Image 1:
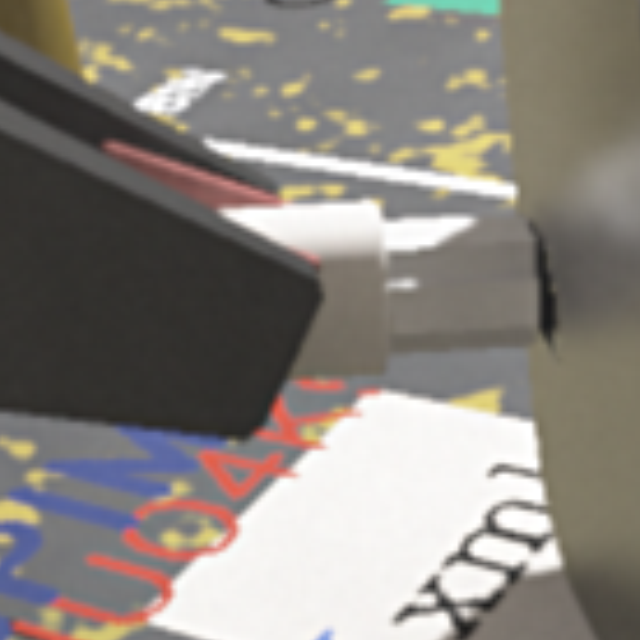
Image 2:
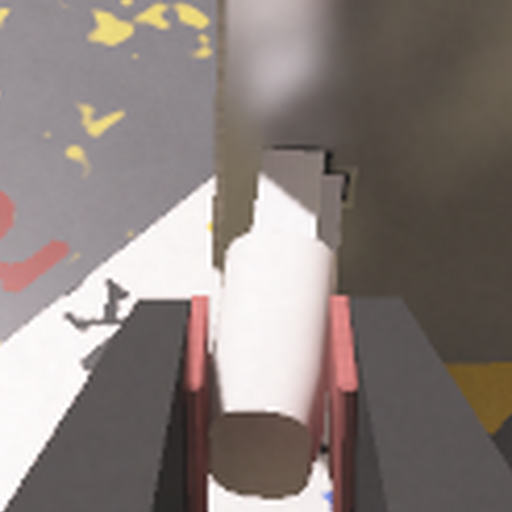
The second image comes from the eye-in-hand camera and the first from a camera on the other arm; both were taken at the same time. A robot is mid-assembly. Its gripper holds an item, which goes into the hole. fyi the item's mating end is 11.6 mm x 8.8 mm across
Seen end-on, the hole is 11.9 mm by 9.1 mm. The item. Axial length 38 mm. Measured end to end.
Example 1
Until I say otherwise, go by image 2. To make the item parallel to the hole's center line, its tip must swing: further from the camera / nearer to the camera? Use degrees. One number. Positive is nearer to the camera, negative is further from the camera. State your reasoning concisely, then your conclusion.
If it were straight, the item would be seen about 49° from end-on
It's seen about 44° from end-on
Its rear end leans 49 - 44 = 5° nearer to the camera, so its tip points further from the camera
=> 5
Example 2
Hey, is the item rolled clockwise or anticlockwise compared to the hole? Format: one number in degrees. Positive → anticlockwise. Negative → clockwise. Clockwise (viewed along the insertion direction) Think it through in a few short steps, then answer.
Across its tip, its midline runs from (254, 183) to (332, 189)
Matched to the hole, that would run from (254, 182) to (332, 190)
So it's rolled about 2° anticlockwise
=> 2
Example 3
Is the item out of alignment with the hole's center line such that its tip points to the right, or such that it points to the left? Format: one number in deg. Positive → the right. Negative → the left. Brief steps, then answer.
Tip at (293, 186)
30 mm back along its center line: (267, 394)
If it were straight, that would be at (296, 411)
The difference has a component of 28.4 px to the left
At about 10.02 px/mm, that's 28.4 / 10.02 = 2.8 mm
Its rear end leans asin(2.8 / 30) = 5° that way, so its tip points to the right
=> 5
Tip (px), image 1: (530, 279)
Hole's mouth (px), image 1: (542, 290)
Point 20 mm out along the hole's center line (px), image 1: (347, 326)
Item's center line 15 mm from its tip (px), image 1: (381, 288)
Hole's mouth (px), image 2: (298, 186)
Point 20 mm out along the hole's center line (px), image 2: (300, 329)
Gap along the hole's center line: 0.9 mm
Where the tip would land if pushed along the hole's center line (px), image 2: (293, 180)
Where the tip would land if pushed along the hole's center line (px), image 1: (539, 278)
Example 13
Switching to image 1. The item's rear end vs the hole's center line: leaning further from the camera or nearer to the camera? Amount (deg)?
3 degrees further
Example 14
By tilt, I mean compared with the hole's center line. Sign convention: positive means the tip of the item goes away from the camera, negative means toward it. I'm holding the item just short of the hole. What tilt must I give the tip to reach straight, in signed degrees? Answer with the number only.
3
